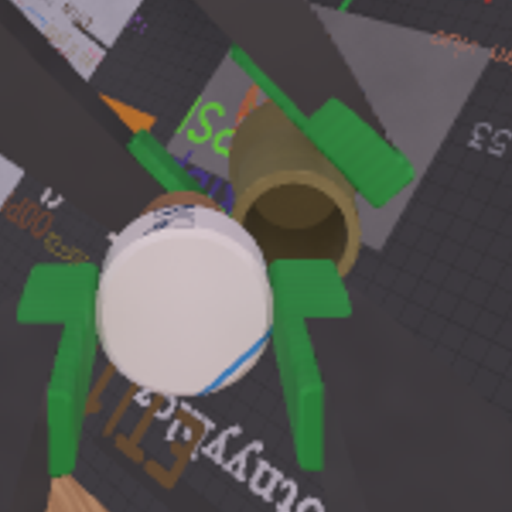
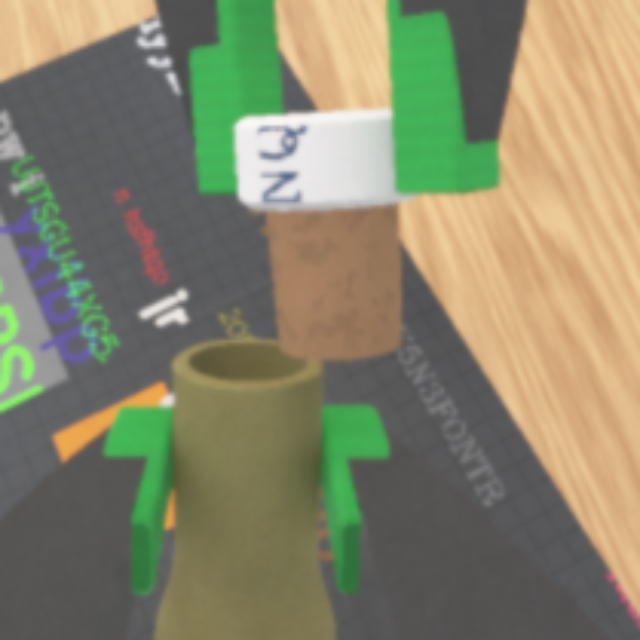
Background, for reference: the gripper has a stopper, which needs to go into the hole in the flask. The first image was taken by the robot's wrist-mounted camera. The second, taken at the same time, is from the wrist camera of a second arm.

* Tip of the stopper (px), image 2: (340, 344)
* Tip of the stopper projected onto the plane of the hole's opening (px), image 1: (187, 225)
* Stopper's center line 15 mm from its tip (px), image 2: (333, 226)
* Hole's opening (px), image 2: (248, 360)
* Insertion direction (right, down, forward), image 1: [0.09, -0.14, 0.99]
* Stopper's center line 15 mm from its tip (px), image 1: (184, 274)
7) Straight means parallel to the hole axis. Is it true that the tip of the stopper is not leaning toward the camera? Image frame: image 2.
No
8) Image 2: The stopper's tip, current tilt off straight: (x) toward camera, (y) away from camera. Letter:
x
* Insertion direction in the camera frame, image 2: [-0.01, 0.98, 0.18]
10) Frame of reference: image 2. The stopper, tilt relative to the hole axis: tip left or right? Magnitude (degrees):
5 degrees right
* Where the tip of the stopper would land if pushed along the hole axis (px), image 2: (339, 393)
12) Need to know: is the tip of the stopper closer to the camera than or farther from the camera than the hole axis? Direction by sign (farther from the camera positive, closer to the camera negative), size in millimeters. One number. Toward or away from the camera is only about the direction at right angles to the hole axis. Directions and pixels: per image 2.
-11.9
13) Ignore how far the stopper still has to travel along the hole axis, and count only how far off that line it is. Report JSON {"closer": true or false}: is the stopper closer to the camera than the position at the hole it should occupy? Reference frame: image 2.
{"closer": true}
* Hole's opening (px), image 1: (294, 234)
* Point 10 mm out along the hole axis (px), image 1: (294, 256)
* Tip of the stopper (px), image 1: (183, 238)
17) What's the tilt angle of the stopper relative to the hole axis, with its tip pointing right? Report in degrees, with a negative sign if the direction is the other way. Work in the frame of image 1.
-6
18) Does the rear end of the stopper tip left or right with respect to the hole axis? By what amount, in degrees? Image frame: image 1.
6 degrees right
